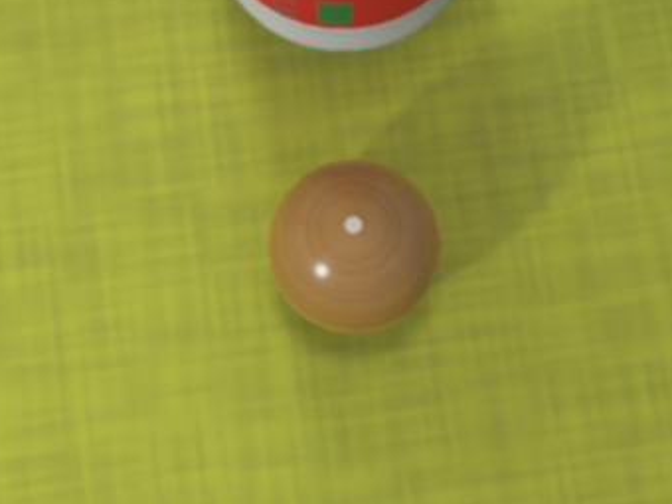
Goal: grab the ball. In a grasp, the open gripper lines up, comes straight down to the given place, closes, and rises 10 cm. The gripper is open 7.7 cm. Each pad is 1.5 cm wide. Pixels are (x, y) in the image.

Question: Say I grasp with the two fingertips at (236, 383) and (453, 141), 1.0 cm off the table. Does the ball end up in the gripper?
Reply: Yes.
